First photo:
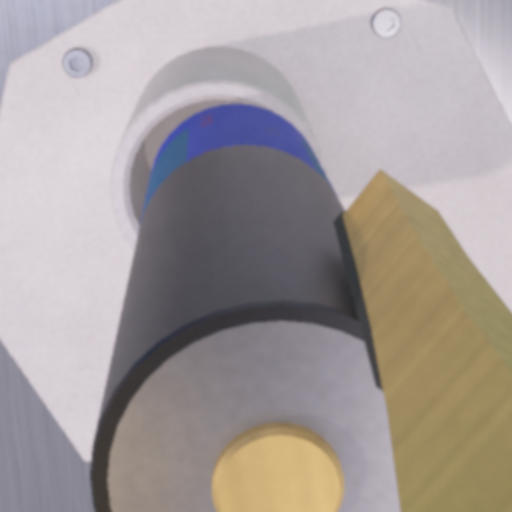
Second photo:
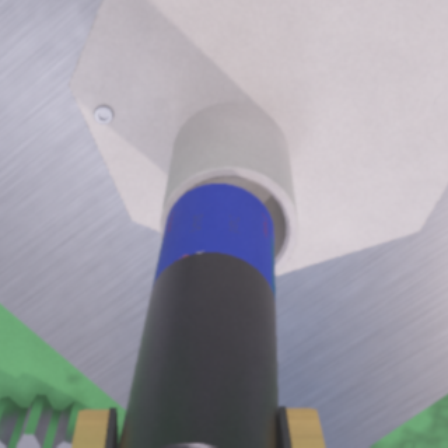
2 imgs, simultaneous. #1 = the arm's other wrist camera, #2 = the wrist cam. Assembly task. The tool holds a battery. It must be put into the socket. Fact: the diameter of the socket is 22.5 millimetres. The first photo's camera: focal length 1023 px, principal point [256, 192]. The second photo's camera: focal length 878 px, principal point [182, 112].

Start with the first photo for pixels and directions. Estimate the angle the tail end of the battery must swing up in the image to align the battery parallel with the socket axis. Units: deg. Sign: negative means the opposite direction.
-1
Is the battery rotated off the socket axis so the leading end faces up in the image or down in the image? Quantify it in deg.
1° down
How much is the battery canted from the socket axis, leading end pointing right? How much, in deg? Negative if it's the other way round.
-1
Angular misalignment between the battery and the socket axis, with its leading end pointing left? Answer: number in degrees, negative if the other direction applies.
+1
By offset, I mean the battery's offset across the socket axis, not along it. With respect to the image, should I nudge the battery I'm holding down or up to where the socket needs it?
down
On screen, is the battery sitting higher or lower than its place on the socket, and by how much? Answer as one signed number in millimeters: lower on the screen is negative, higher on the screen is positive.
+1 mm
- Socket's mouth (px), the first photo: [219, 189]
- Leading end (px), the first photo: [235, 187]
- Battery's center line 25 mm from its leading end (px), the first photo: [244, 247]
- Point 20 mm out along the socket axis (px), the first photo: [219, 237]
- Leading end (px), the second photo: [219, 231]
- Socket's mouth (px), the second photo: [229, 230]
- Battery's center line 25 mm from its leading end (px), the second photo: [212, 303]
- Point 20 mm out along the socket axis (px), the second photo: [228, 286]
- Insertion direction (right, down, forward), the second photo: [0.06, -0.36, 0.93]
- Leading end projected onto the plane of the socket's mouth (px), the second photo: [219, 225]
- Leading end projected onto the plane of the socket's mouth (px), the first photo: [235, 183]
